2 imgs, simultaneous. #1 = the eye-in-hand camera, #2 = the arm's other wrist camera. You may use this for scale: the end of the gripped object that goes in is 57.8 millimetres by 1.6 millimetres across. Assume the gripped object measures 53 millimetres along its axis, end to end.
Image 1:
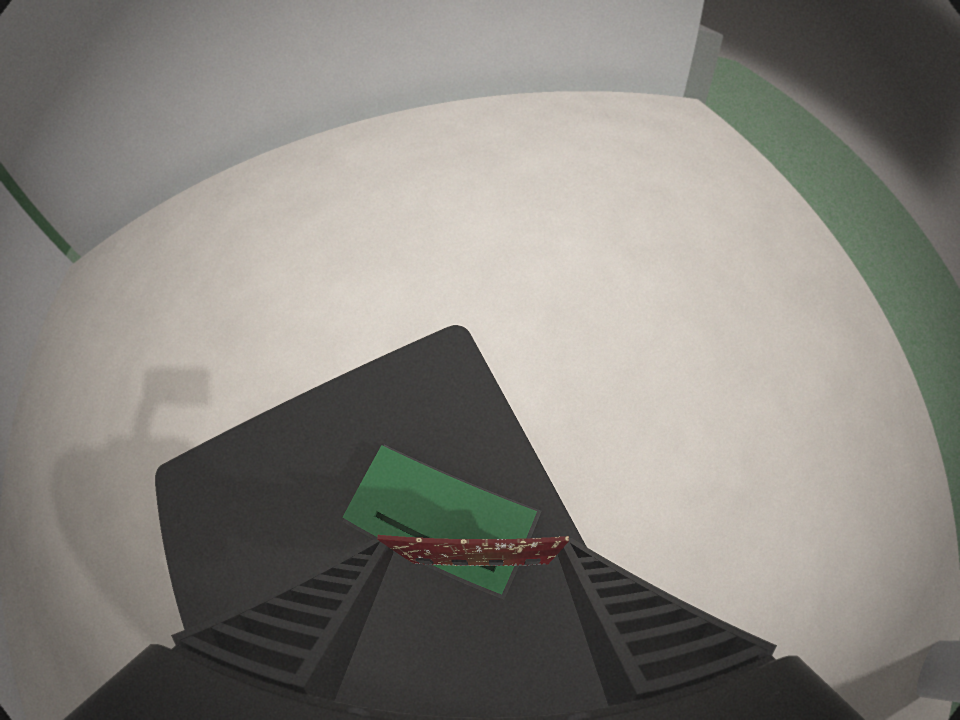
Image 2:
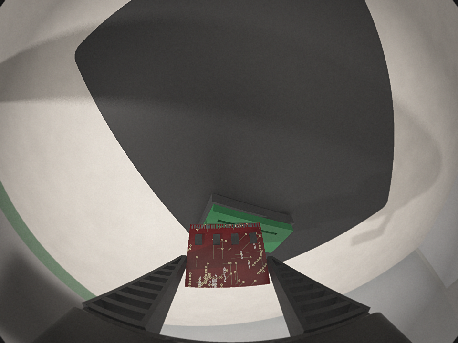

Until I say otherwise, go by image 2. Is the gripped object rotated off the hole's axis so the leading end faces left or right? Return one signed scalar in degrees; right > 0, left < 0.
0
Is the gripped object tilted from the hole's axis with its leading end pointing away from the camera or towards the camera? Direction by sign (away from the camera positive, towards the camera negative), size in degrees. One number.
-8
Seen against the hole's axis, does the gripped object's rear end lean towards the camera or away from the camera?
away
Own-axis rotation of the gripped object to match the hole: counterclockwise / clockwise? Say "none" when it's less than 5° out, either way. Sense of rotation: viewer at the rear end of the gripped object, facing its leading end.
clockwise
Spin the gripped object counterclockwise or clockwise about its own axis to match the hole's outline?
clockwise
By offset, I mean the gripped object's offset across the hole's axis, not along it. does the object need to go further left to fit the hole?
no
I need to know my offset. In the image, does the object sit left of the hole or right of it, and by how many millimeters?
Left of it, 20 mm
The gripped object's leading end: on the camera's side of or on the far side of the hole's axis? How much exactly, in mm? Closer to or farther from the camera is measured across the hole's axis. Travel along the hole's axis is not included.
camera's side, 11 mm
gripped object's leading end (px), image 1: (480, 564)
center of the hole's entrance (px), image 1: (432, 542)
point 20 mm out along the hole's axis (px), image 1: (424, 539)
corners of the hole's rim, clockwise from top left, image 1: (377, 511), (495, 566), (493, 571), (374, 516)
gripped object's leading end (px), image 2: (225, 224)
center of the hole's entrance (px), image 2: (249, 228)
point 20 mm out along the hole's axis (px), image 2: (252, 247)
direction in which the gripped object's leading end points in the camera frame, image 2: [-0.04, -0.64, 0.77]
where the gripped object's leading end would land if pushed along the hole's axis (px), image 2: (225, 222)
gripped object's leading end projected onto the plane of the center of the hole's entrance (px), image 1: (480, 564)
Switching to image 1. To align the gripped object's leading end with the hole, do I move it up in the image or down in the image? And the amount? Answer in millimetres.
up, 10 mm
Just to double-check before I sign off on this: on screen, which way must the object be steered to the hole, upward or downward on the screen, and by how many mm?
Upward, 10 mm
